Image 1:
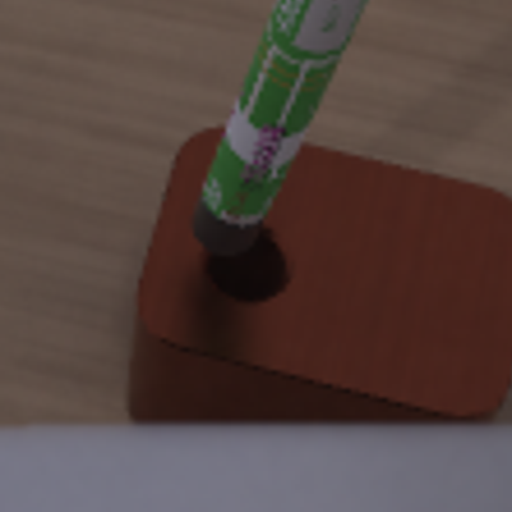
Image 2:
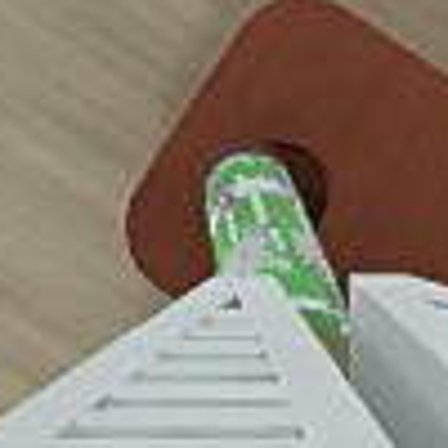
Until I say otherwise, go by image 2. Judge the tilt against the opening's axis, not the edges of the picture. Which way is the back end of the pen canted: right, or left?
It's canted right.
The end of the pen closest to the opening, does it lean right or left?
It leans left.
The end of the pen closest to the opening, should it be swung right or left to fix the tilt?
It should be swung right.
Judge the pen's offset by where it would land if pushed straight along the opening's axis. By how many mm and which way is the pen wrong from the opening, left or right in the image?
3.5 mm left
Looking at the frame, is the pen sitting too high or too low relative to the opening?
Too high
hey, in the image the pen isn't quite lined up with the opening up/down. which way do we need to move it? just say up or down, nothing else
down
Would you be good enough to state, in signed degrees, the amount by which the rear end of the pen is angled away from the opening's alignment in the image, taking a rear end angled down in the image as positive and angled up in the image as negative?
+6°
